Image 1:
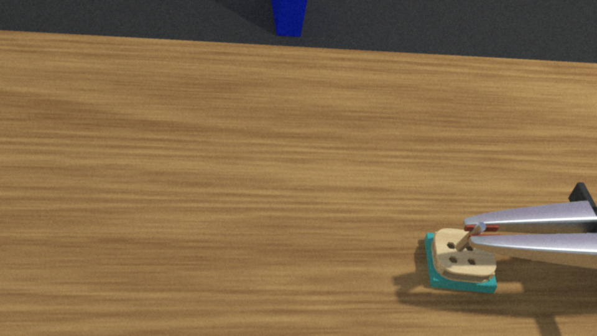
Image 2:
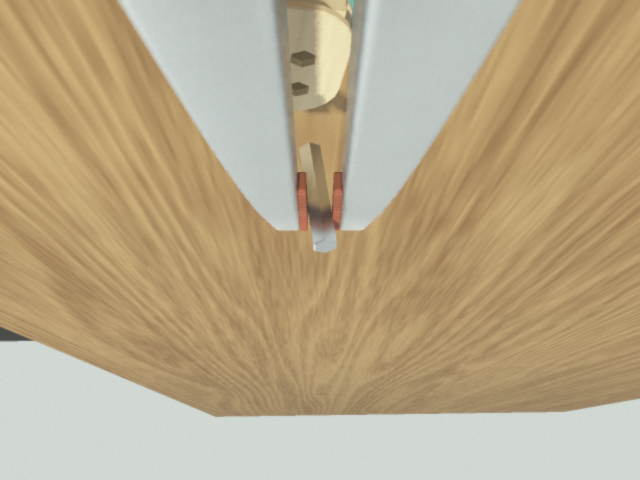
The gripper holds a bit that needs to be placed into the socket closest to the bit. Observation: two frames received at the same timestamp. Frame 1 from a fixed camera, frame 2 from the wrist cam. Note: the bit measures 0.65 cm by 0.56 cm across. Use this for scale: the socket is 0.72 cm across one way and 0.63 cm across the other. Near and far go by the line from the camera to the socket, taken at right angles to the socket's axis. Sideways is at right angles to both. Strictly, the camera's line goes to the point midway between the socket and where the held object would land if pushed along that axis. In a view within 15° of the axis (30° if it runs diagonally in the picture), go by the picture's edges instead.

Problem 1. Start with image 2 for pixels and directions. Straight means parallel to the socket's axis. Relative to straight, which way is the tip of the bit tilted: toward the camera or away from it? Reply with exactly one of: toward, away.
away
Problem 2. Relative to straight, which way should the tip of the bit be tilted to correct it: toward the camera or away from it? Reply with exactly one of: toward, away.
toward
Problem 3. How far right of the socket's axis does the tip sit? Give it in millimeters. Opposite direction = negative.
3
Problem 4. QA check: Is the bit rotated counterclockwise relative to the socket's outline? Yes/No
Yes
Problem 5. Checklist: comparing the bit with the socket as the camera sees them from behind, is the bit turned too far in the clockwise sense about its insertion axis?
No
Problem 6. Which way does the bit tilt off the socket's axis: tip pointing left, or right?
left
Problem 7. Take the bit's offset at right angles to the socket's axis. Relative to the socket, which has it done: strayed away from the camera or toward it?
away
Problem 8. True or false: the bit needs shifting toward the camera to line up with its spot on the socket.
True
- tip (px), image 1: (458, 248)
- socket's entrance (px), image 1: (453, 259)
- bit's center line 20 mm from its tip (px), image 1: (473, 233)
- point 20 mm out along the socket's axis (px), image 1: (461, 242)
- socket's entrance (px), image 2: (297, 89)
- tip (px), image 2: (309, 149)
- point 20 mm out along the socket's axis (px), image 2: (297, 155)
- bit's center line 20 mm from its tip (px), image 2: (319, 209)
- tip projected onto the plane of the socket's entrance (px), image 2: (309, 94)
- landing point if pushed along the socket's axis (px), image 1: (451, 263)
